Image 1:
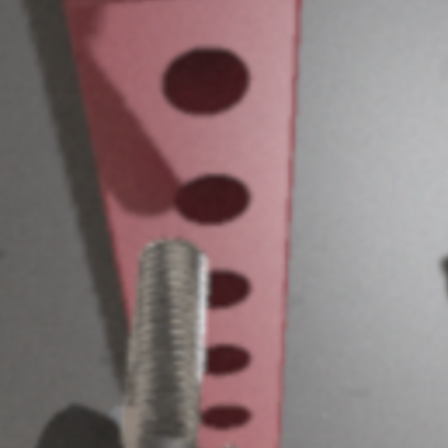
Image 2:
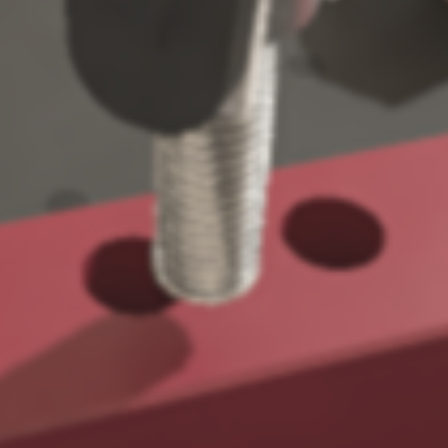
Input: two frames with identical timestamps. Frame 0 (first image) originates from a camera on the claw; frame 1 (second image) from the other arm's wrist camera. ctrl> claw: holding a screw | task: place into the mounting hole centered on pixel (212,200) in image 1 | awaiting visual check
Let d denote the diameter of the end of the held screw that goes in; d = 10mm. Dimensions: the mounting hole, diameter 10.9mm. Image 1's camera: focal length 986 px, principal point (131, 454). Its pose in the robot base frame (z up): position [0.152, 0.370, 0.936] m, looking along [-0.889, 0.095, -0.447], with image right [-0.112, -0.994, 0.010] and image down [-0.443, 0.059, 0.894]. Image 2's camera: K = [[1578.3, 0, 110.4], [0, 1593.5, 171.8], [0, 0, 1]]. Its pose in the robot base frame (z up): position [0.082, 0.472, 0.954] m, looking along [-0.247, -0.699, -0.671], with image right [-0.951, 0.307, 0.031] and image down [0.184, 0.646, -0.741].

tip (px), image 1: (173, 259)
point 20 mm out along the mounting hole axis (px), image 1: (219, 319)
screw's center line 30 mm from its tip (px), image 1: (160, 439)
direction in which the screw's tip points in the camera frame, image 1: [0.08, -0.86, 0.50]
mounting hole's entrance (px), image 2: (135, 274)
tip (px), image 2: (206, 264)
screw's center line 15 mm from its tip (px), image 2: (211, 155)
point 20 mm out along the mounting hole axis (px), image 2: (144, 118)
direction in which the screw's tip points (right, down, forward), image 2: [0.01, 0.67, 0.74]
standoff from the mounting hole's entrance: 5.9 mm
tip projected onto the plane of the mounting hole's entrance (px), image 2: (201, 308)
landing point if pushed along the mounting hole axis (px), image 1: (172, 226)

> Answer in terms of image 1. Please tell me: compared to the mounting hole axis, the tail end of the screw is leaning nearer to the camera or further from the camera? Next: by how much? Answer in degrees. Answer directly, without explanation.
nearer, 4°

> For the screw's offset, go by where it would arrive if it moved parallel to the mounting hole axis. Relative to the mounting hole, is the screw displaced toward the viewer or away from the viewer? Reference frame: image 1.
Away from the viewer

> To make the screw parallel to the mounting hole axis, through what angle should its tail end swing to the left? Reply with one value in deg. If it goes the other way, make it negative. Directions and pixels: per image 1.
-5

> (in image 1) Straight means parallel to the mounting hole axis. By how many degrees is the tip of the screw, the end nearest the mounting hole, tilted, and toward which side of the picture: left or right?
5° to the right

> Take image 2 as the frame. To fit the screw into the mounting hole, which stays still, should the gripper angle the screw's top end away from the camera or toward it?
Angle the top end 6 degrees away from the camera.

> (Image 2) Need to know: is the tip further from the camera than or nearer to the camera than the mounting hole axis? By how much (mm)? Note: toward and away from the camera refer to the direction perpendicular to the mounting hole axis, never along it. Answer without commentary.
nearer, 3.7 mm

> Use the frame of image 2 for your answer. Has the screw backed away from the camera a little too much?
No
